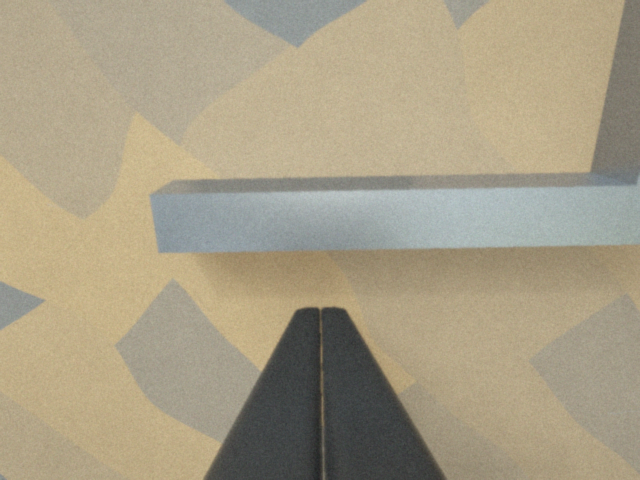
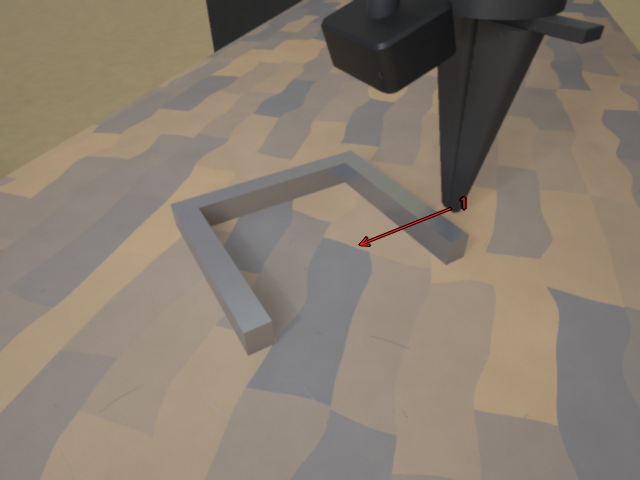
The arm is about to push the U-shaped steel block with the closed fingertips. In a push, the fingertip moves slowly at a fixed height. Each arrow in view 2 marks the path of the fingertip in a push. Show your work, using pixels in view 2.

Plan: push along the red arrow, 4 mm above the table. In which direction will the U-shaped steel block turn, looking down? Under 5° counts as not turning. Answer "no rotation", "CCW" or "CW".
Center of mass: (298, 216)
Path: (450, 208) to (360, 244)
Looking along the push, its line passes 41 mm left of the center of mass.
Pushing on the left turns it clockwise.
Answer: CW
